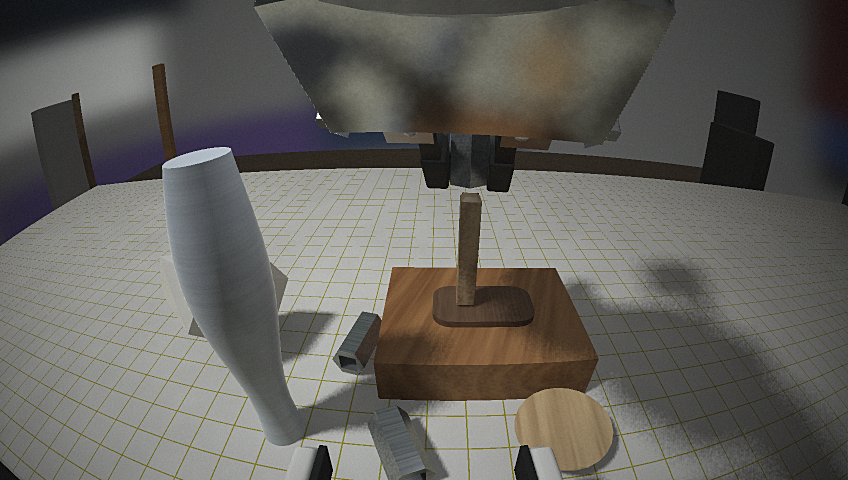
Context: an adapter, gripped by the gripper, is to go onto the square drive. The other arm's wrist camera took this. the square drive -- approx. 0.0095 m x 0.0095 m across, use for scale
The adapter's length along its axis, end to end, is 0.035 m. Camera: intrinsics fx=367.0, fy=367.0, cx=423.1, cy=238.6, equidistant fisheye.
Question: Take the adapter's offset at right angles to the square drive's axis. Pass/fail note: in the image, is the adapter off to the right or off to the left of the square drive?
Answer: Off to the left
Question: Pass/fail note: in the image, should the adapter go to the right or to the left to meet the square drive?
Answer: To the right
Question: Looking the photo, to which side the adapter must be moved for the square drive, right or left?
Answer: Right
